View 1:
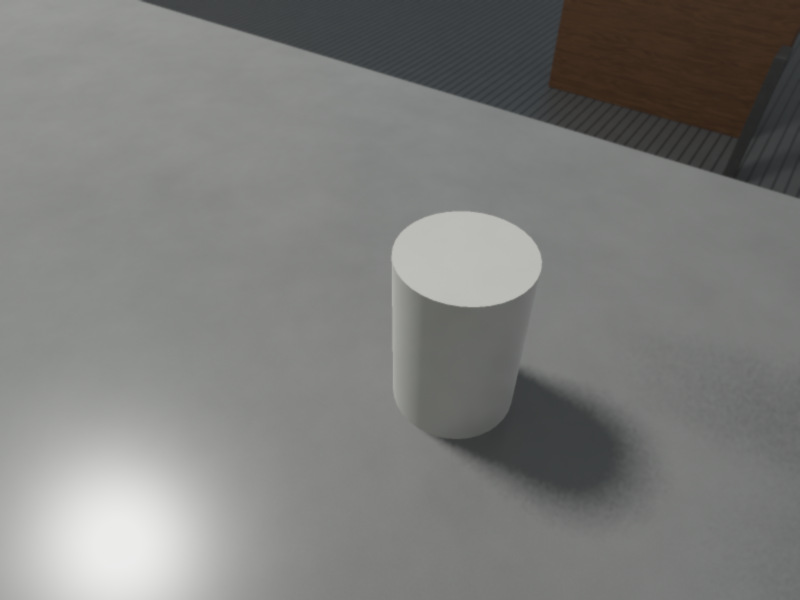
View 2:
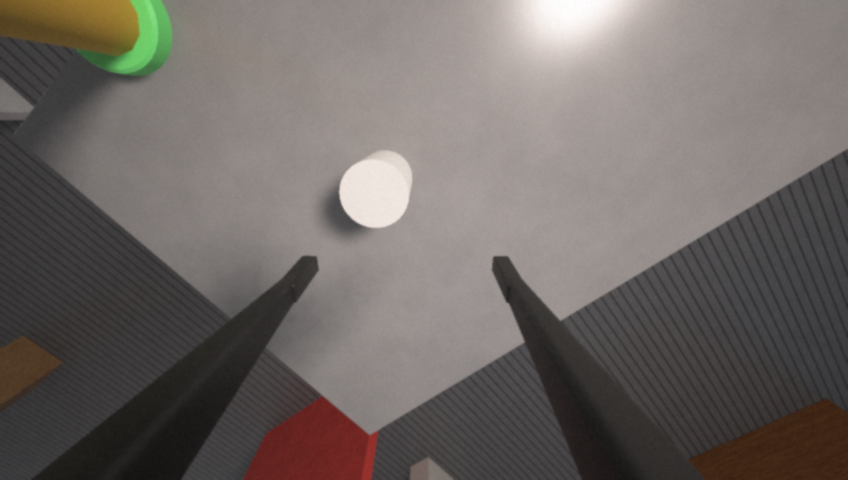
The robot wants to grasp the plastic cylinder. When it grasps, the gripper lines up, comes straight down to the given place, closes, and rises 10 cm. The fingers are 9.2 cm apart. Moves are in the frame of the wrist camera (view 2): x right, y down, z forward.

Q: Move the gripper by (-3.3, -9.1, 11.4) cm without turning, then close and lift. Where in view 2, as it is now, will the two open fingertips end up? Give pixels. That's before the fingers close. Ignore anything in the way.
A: (324, 151) and (427, 151)

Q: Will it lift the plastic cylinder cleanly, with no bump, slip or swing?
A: No

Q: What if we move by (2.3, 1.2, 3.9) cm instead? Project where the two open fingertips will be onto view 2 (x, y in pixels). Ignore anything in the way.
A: (373, 277) and (514, 277)

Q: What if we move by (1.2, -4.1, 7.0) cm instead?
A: (365, 201) and (487, 201)
